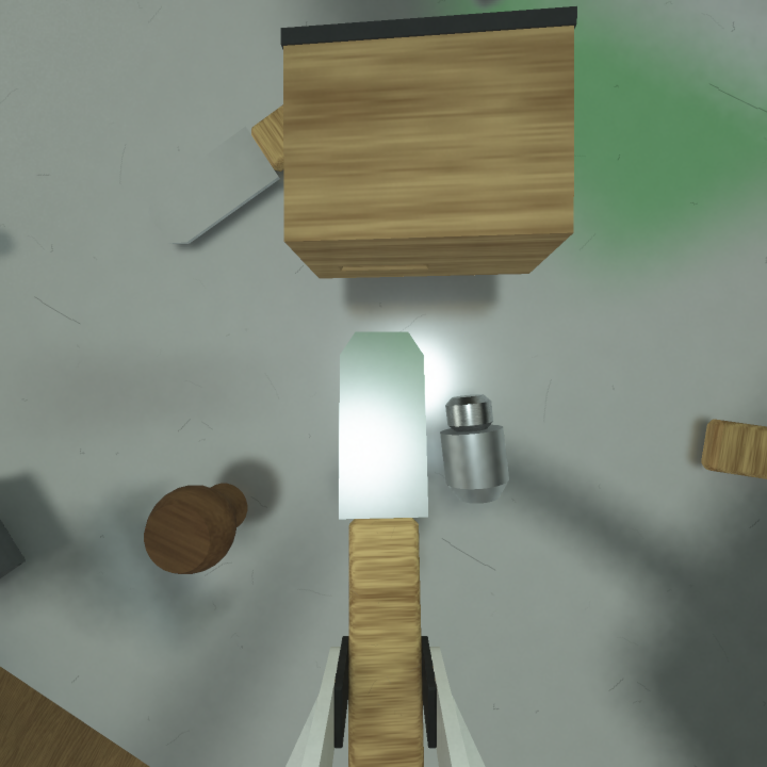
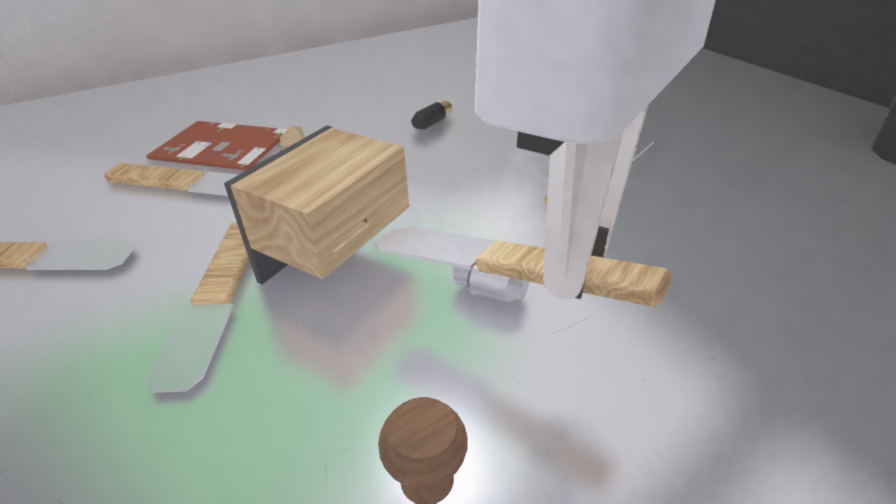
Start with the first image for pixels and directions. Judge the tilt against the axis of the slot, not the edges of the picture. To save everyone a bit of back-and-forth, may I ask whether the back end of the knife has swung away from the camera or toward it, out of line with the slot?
Toward

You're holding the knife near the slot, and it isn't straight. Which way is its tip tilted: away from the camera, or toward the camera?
away

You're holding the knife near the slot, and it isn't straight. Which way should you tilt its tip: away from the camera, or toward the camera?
toward

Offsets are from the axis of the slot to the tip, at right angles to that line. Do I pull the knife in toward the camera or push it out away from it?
Push it out away from the camera, 7.2 mm.

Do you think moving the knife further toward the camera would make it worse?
Yes

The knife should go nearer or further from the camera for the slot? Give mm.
Further, 7.2 mm.

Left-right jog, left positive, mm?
-0.7 mm

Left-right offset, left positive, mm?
0.7 mm

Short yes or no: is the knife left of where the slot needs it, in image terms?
Yes
